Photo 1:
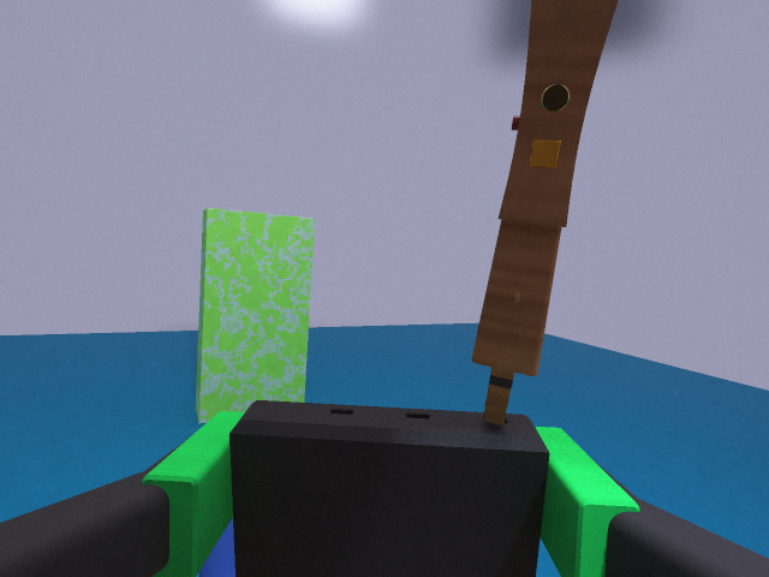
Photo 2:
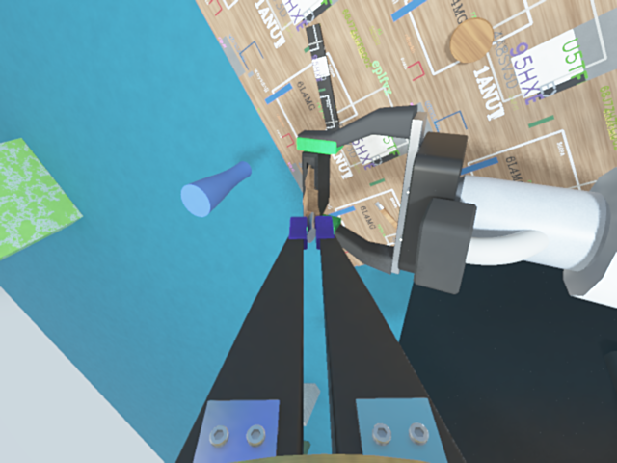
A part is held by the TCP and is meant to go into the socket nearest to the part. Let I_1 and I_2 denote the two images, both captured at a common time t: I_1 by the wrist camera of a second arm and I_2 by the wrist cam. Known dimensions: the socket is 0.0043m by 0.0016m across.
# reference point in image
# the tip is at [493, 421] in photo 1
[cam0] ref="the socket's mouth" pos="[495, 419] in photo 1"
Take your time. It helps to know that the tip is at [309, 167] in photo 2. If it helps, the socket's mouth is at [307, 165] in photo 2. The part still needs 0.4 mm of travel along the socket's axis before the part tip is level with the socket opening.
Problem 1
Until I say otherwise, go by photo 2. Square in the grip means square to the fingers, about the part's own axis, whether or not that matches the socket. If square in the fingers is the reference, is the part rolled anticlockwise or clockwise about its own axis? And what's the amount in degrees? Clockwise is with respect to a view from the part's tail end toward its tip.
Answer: Clockwise, 16 degrees

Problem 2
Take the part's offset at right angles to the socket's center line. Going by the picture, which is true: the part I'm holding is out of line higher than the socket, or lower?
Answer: lower

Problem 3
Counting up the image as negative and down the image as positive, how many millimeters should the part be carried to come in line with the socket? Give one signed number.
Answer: -0.7 mm

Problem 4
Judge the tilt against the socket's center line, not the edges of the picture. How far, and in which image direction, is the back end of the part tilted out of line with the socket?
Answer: 17° to the right

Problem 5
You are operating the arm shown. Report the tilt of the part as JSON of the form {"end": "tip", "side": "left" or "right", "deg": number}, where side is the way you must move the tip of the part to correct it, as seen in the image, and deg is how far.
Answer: {"end": "tip", "side": "right", "deg": 17}
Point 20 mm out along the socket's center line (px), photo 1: [504, 316]
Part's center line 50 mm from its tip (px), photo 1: [547, 135]
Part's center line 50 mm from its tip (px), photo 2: [310, 204]
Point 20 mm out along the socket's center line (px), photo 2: [298, 178]
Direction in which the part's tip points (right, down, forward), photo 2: [0.00, -0.55, 0.83]
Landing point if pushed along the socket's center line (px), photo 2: [309, 167]
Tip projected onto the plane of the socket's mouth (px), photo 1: [492, 423]

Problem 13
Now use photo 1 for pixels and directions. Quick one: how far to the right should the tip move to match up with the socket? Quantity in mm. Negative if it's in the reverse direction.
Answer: 0.4

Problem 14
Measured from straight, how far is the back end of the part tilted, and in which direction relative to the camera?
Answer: 17°, toward the camera

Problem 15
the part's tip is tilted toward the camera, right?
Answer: no
